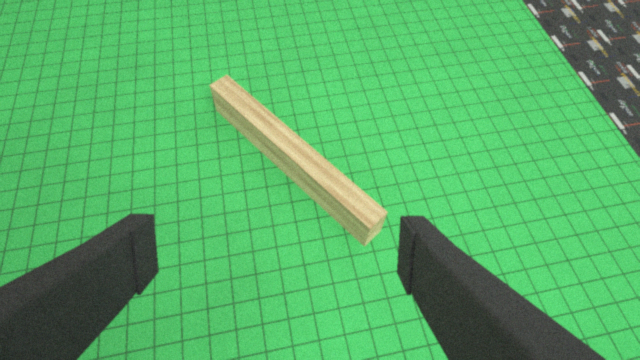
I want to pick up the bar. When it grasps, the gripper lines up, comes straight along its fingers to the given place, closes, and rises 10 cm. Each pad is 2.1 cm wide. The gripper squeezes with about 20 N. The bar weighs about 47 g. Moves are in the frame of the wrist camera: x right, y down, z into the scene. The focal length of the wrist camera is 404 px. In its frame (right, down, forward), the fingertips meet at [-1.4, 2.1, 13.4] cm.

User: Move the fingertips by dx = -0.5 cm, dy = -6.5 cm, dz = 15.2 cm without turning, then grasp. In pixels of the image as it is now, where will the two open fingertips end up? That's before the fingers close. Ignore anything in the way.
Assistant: [237, 116] and [350, 118]

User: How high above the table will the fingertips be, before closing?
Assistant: 3.3 cm

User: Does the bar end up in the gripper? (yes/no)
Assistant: no

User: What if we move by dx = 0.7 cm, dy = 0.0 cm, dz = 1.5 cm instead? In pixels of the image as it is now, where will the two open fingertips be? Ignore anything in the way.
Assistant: [191, 236] and [408, 238]

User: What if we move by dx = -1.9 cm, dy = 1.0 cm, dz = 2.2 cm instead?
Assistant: [130, 260] and [338, 261]
